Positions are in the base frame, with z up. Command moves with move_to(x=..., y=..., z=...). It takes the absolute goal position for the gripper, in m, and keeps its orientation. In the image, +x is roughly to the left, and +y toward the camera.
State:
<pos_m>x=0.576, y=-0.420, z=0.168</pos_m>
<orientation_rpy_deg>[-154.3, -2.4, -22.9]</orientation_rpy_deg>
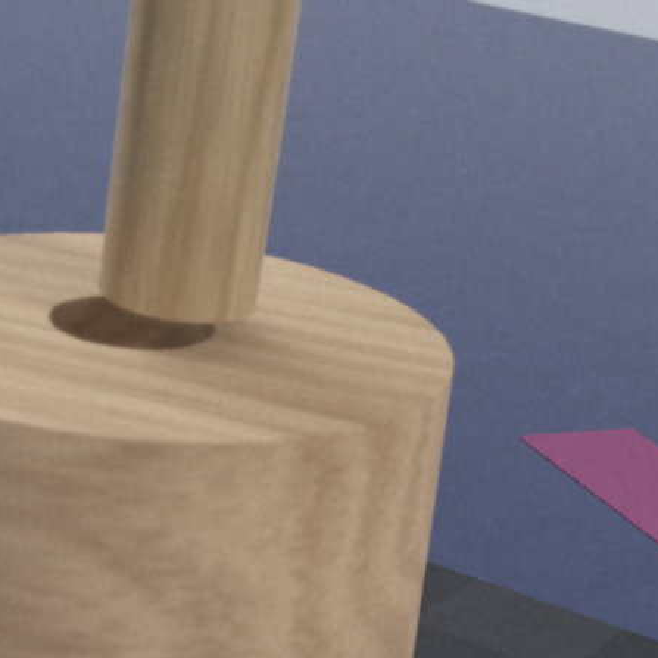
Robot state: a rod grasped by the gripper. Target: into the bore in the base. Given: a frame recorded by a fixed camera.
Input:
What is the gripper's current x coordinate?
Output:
0.576 m
